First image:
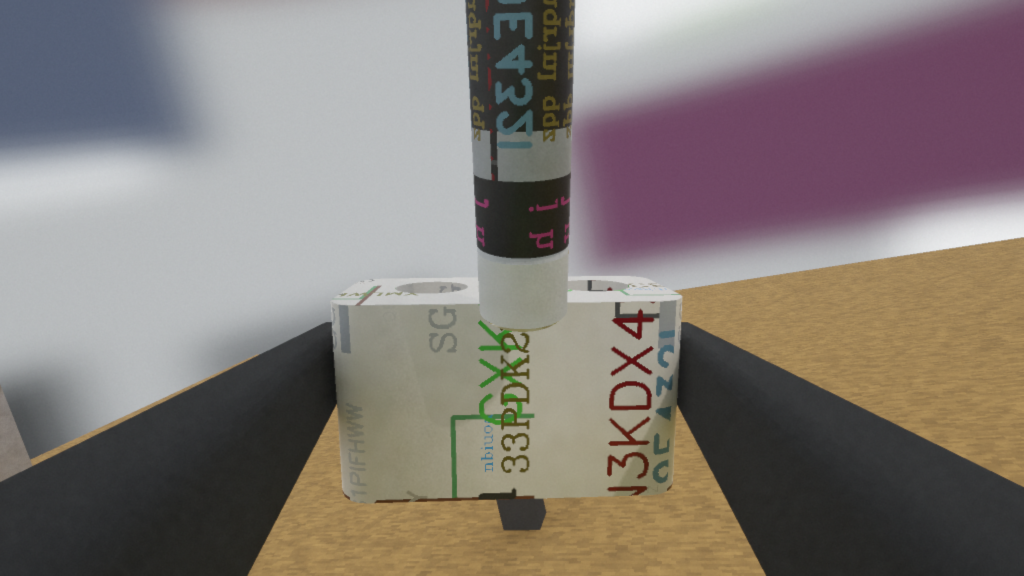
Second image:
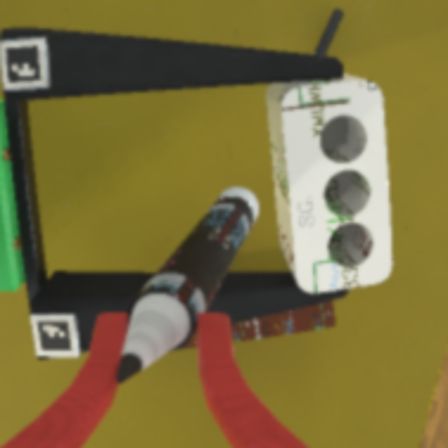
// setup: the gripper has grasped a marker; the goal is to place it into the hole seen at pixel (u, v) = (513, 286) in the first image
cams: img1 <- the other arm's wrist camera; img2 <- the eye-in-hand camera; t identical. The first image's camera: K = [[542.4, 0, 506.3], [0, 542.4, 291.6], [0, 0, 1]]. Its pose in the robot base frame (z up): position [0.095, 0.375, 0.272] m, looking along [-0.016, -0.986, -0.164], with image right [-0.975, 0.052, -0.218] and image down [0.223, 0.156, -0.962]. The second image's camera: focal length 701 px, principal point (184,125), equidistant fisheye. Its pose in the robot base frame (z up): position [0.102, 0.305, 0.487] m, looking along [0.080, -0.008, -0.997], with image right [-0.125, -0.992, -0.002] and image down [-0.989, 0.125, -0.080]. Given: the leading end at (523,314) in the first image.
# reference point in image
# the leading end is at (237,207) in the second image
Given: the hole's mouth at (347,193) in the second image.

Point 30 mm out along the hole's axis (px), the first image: (512,153)
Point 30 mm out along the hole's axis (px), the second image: (370,216)
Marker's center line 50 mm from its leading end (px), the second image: (207,252)
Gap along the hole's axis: 2 mm
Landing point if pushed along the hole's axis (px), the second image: (237,206)
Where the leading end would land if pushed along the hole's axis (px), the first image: (523,323)
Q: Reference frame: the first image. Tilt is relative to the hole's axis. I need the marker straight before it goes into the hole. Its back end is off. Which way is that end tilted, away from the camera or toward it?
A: Toward the camera.
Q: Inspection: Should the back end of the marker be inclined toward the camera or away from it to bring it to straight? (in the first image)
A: The back end should be inclined 14° away from the camera.
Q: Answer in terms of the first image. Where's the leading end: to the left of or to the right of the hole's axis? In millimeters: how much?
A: Right, 2 mm
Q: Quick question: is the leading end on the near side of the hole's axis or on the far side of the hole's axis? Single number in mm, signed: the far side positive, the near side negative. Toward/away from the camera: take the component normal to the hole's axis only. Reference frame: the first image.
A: -38
